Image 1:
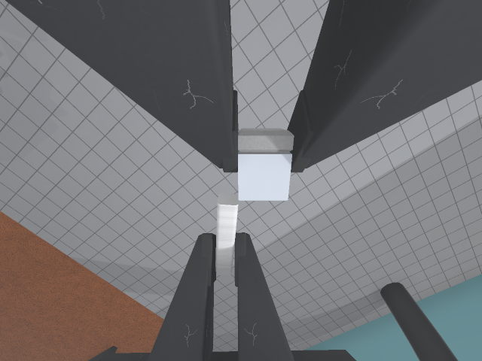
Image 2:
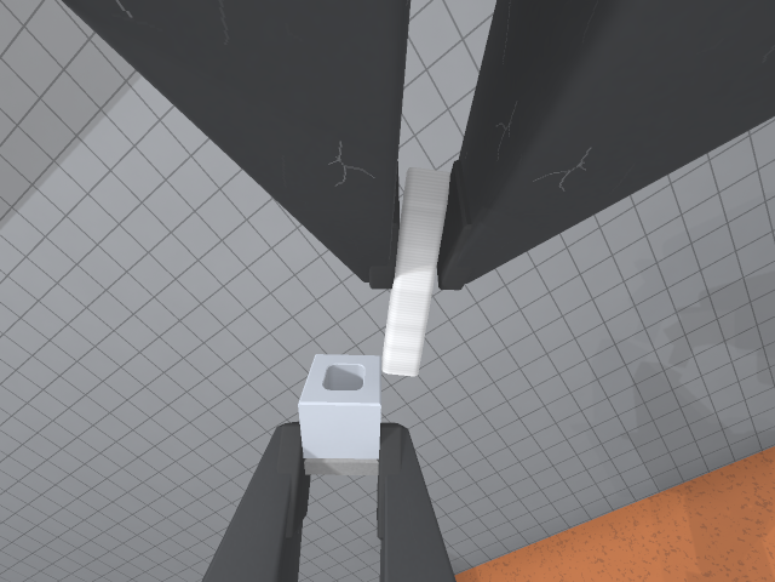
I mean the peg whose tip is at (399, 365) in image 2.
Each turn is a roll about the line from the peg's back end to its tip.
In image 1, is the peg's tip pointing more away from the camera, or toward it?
Toward
